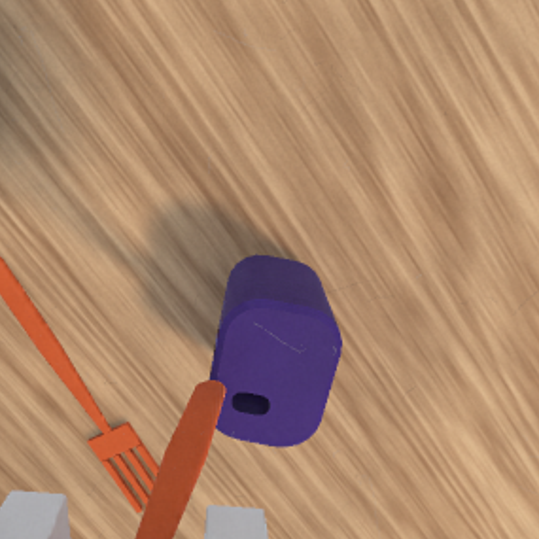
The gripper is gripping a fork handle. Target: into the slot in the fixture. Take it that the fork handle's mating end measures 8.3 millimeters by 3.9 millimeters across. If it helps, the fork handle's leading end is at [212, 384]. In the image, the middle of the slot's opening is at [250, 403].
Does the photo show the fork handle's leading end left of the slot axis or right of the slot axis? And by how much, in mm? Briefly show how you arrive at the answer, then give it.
Leading end at [212, 384], slot at [250, 403]
Gap along the axis ≈ 0.4 mm
Pushed straight in, it lands at [212, 384]
Its miss has a component of 39.8 px left
Scale that way ≈ 3.7 px/mm
Offset = 39.8 / 3.7 = 10.8 mm
Final answer: 10.8 mm left
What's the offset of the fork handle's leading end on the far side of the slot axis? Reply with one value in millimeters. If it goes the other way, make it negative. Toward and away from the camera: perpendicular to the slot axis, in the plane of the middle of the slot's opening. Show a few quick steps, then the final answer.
Leading end at [212, 384], slot at [250, 403]
Gap along the axis ≈ 0.4 mm
Pushed straight in, it lands at [212, 384]
Its miss has a component of 16.2 px toward the camera
Scale that way ≈ 3.24 px/mm
Offset = 16.2 / 3.24 = 5.0 mm
Final answer: -5.0
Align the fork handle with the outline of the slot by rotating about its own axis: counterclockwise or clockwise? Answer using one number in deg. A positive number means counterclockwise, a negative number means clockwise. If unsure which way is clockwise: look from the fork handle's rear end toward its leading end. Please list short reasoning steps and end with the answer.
Across its leading end, its midline runs from [203, 384] to [221, 384]
Matched to the slot, that would run from [203, 382] to [221, 386]
So it's rolled about 14° counterclockwise
Final answer: -14
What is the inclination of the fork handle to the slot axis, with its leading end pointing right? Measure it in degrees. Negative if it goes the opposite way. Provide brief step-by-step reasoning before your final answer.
Leading end at [212, 384]
50 mm back along its center line: [174, 483]
If it were straight, that would be at [190, 526]
The difference has a component of 18.0 px left
At about 5.7 px/mm, that's 18.0 / 5.7 = 3.2 mm
Its rear end leans asin(3.2 / 50) = 4° that way, so its leading end points right
Final answer: 4
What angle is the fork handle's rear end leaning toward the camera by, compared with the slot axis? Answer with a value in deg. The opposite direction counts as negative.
10
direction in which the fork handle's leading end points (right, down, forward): [0.13, -0.16, 0.98]
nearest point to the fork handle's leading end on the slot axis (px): [250, 404]
